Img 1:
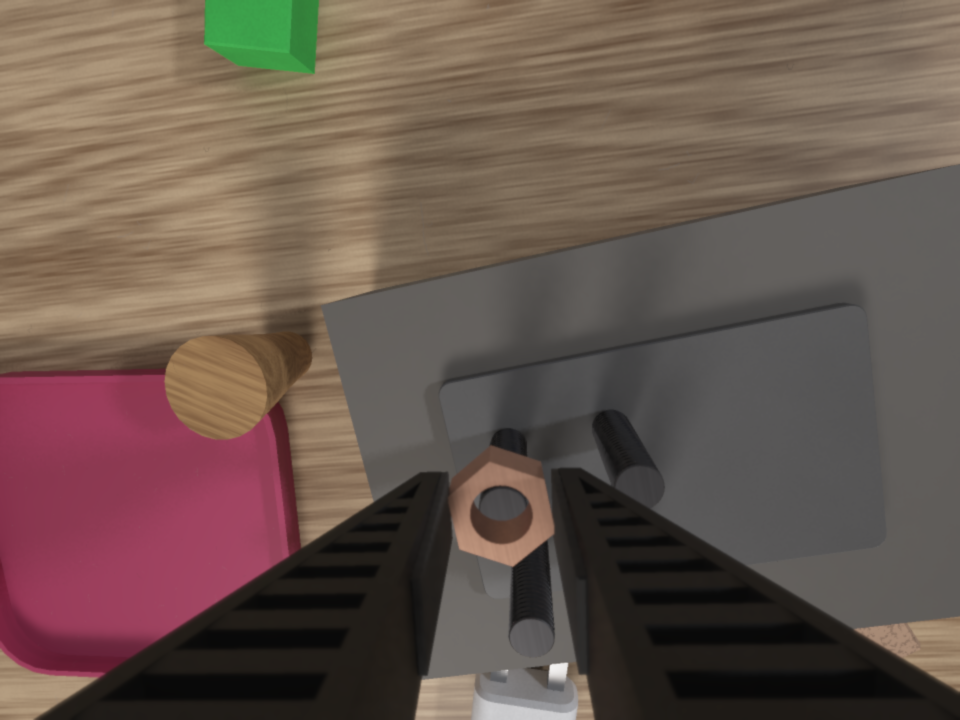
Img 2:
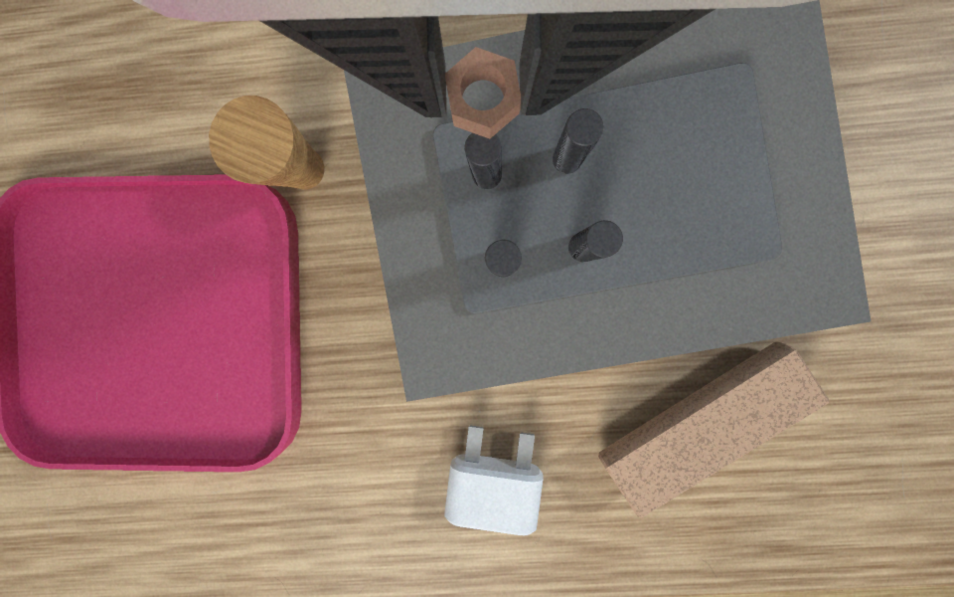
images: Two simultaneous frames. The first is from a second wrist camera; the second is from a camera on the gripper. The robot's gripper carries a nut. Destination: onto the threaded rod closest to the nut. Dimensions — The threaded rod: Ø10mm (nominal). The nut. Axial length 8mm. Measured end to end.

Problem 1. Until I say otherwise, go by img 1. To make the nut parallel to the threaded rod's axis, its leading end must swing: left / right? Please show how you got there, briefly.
Leading end at [501, 493]
10 mm back along its center line: [501, 519]
If it were straight, that would be at [498, 520]
The difference has a component of 2.4 px right
At about 6.26 px/mm, that's 2.4 / 6.26 = 0.4 mm
Its back end leans asin(0.4 / 10) = 2° that way, so its leading end points left
Final answer: Right
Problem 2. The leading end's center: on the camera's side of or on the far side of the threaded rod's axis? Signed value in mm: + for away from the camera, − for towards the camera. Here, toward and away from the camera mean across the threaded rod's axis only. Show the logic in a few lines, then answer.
Img 1: leading end at [501, 493], threaded rod at [502, 510]
Img 2: leading end at [483, 101], threaded rod at [483, 147]
Let g be the gap along the axis, d the offset away from img 1's camera, and s the offset to the right in img 1
s ≈ -0.5 mm
In img 1 it looks -2.8 mm out along the axis: 0.45 g + 0.89 d = -2.8
In img 2 it looks 10.5 mm out along the axis: 0.25 g - 0.94 d - 0.25 s = 10.5
Solving: g = 10.2 mm, d = -8.3 mm
Final answer: -8.3
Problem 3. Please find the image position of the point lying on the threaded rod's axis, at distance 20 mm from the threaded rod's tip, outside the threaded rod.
[497, 566]
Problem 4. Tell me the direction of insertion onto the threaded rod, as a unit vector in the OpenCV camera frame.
[0.10, -0.20, 0.98]
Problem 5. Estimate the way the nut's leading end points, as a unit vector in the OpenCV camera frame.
[0.06, -0.17, 0.98]
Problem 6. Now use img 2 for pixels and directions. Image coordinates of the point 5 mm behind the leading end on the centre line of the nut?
[483, 93]
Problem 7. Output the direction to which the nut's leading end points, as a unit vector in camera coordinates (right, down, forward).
[0.01, -0.01, 1.00]
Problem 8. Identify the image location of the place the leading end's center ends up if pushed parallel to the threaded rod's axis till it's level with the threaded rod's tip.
[484, 114]
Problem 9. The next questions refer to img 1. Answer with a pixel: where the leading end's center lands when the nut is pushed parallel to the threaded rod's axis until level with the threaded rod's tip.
[503, 470]
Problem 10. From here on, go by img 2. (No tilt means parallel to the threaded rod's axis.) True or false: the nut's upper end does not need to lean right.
true
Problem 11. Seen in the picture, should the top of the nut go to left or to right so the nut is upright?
left
